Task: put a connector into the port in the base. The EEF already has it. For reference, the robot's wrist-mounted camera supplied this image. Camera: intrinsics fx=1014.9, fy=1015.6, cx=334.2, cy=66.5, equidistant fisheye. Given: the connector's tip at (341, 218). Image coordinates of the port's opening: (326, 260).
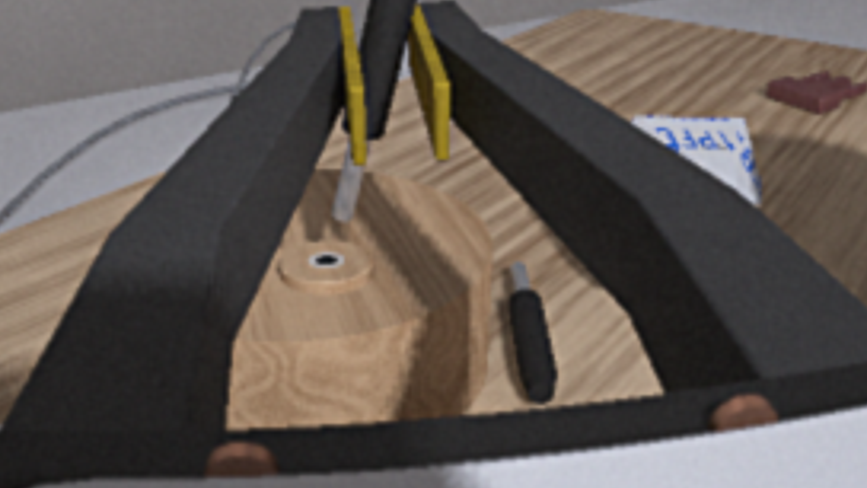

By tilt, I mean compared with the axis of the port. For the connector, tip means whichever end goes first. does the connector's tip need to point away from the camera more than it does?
no
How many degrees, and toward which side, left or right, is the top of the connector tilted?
13 degrees, right
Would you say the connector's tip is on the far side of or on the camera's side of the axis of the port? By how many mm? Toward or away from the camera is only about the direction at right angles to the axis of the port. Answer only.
4.1 mm to the camera's side
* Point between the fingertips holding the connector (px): (379, 36)
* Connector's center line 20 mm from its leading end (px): (364, 120)
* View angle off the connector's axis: 63°
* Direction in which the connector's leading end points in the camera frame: [-0.21, 0.92, 0.33]
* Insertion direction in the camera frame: [0.03, 0.96, 0.27]
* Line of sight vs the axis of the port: 63°
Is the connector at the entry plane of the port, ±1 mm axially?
No
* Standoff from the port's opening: 10.6 mm
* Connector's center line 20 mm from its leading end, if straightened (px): (338, 115)
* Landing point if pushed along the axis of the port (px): (342, 269)
